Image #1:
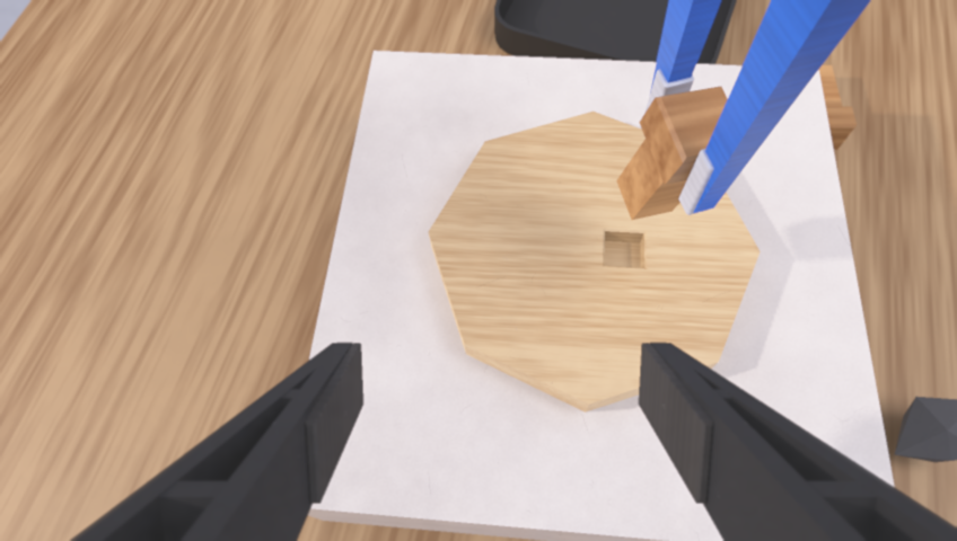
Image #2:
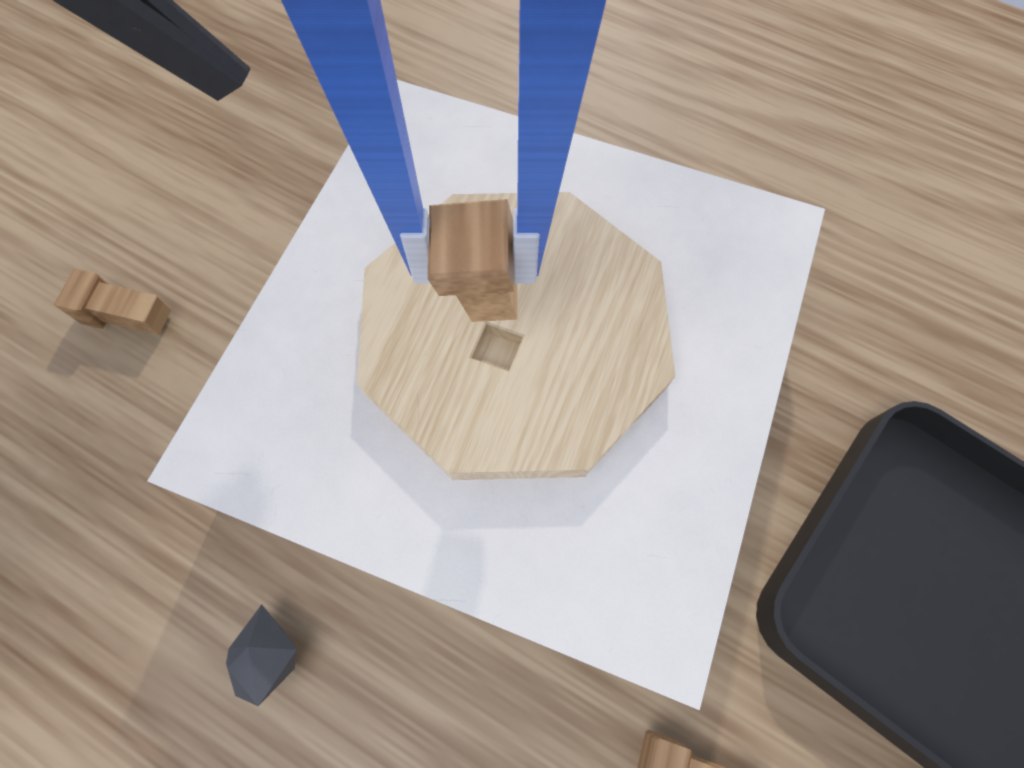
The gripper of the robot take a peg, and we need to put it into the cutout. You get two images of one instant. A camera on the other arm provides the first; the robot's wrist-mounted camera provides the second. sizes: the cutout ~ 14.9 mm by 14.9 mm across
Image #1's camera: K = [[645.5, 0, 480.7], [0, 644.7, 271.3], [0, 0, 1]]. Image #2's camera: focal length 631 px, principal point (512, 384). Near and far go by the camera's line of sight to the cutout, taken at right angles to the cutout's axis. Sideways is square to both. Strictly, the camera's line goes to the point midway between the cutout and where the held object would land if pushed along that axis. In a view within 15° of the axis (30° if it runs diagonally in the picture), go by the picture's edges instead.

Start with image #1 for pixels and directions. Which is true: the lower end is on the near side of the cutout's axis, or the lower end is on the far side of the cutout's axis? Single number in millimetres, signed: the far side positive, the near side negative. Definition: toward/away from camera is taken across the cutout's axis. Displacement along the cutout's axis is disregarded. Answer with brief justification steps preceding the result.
Image #1: lower end at (643, 196), cutout at (624, 248)
Image #2: lower end at (494, 299), cutout at (497, 346)
Let g be the gap along the axis, d the offset away from image #1's camera, and s the offset to the right in image #1
s ≈ 0.0 mm
In image #1 it looks 17.9 mm out along the axis: 0.49 g + 0.87 d = 17.9
In image #2 it looks 14.9 mm out along the axis: 0.41 g - 0.61 d - 0.68 s = 14.9
Solving: g = 36.4 mm, d = 0.1 mm
Final answer: 0.1
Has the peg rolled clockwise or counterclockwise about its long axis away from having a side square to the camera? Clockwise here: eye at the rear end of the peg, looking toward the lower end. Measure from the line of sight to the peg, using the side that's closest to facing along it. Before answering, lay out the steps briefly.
Across its lower end, its midline runs from (636, 178) to (650, 215)
Square to the camera, that would run from (626, 184) to (660, 209)
So it's rolled about 35° clockwise
Final answer: clockwise
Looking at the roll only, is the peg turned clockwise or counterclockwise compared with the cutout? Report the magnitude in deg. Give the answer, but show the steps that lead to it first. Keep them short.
Across its lower end, its midline runs from (636, 178) to (650, 215)
Matched to the cutout, that would run from (643, 178) to (643, 215)
So it's rolled about 21° counterclockwise
Final answer: 21° counterclockwise
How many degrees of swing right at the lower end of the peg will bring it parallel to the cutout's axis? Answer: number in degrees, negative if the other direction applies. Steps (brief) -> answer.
Lower end at (643, 196)
30 mm back along its center line: (682, 148)
If it were straight, that would be at (663, 140)
The difference has a component of 20.1 px right
At about 3.6 px/mm, that's 20.1 / 3.6 = 5.6 mm
Its rear end leans asin(5.6 / 30) = 11° that way, so its lower end points left
Final answer: 11
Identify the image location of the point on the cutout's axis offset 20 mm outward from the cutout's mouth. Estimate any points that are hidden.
(634, 221)
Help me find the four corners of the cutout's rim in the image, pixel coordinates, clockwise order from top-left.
(605, 230), (644, 232), (645, 267), (604, 264)
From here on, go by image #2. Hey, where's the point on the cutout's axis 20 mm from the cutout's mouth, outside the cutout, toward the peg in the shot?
(496, 322)
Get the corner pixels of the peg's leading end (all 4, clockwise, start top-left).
(473, 280), (515, 278), (516, 318), (473, 320)
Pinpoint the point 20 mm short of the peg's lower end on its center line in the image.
(483, 274)
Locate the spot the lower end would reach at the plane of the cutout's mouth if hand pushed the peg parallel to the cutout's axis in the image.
(497, 346)
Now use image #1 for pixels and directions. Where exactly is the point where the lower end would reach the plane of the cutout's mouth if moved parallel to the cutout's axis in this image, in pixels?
(624, 248)
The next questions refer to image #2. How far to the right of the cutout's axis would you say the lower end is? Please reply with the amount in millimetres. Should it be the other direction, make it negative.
0.0
